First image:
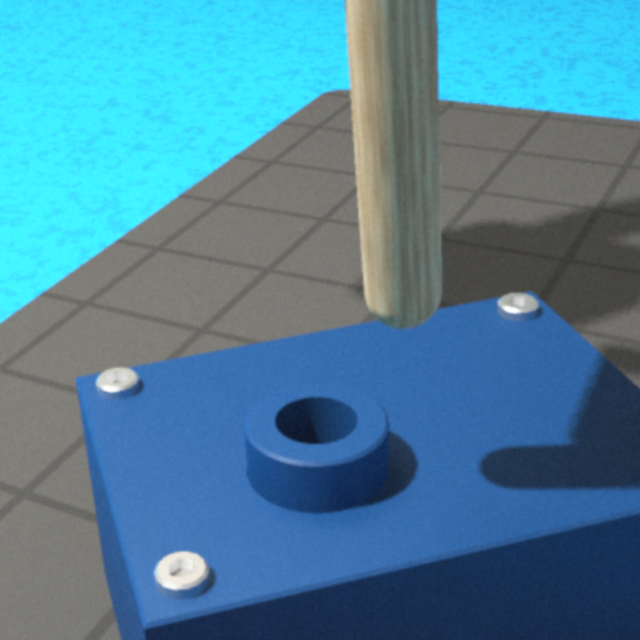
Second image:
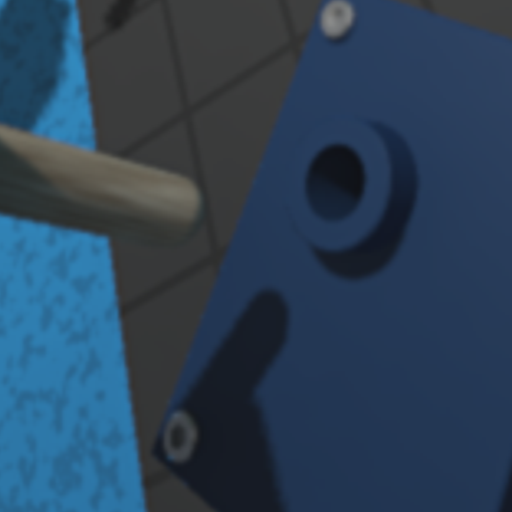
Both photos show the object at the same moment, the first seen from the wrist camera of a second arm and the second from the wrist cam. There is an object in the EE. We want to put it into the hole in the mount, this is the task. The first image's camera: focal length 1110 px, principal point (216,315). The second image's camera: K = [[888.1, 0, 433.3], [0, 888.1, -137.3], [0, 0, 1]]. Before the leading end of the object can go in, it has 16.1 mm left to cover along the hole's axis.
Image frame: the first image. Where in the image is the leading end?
(404,320)
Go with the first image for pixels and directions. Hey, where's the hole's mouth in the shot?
(316,419)
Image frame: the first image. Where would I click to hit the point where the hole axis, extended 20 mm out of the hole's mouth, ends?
(312,274)
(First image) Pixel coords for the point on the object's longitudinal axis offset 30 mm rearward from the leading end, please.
(393,72)
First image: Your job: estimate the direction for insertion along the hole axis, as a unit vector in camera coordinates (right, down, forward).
[0.07, 0.87, 0.49]
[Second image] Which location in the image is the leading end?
(194,218)
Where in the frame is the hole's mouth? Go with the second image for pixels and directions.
(334,182)
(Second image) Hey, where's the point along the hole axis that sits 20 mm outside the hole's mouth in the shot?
(235,170)
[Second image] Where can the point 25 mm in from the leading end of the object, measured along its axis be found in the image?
(19,174)
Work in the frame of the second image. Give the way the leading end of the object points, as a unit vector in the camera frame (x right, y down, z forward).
[0.55, 0.46, 0.69]
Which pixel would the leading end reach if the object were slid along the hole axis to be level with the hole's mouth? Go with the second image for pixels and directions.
(276,222)
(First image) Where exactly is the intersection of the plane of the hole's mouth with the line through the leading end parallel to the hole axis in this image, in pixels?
(401,438)
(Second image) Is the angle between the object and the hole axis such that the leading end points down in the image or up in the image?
down
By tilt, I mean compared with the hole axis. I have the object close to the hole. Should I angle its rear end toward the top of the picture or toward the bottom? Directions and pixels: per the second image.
Bottom
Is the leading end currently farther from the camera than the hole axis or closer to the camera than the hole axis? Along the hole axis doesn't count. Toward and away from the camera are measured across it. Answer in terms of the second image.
farther
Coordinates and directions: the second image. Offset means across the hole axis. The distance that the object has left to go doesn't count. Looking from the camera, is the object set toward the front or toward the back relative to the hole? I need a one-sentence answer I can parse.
It is set toward the back.
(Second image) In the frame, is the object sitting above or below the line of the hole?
Below
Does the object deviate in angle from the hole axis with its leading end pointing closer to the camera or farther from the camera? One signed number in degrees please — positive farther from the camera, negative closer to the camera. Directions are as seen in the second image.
-4.7
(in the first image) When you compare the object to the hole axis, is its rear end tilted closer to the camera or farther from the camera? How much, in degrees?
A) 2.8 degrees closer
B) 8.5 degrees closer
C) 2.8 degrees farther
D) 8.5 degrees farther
B
